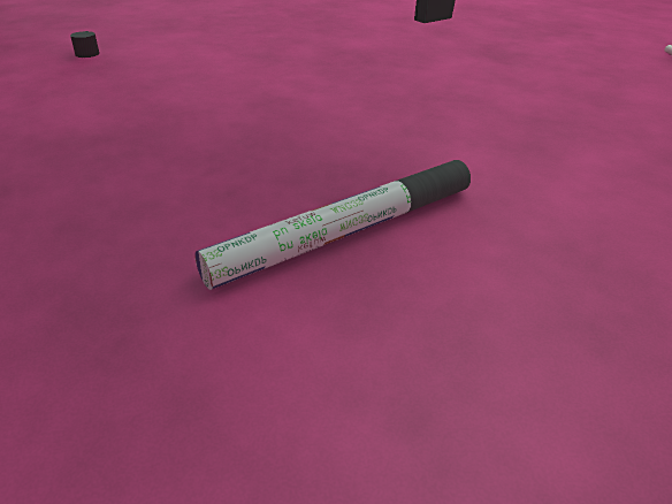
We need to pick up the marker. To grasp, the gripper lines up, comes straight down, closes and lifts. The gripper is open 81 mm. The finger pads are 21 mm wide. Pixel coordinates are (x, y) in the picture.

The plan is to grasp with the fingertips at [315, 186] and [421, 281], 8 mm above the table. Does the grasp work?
Yes
